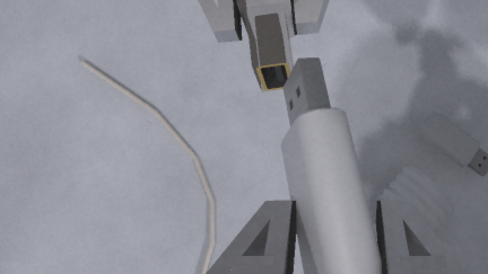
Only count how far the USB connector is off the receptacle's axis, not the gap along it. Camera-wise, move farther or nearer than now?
Farther
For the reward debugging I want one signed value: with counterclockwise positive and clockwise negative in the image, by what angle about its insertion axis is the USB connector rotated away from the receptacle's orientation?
-20°
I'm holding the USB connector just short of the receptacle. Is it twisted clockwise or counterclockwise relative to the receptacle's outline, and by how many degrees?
Clockwise, 20 degrees.
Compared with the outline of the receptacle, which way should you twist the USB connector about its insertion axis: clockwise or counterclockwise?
Twist it counterclockwise.
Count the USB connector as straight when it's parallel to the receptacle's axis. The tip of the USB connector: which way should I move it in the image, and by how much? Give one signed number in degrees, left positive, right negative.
-3°
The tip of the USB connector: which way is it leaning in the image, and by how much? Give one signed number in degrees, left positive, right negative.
3°
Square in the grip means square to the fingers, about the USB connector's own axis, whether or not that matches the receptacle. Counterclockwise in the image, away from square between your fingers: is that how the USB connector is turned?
No
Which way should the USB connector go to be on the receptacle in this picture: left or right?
left
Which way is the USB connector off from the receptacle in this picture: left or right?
right
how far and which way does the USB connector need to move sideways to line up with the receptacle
5.2 mm left
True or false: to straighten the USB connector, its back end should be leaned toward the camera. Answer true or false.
false
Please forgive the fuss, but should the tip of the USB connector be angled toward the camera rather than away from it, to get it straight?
Yes
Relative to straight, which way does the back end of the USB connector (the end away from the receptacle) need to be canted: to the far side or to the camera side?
Far side
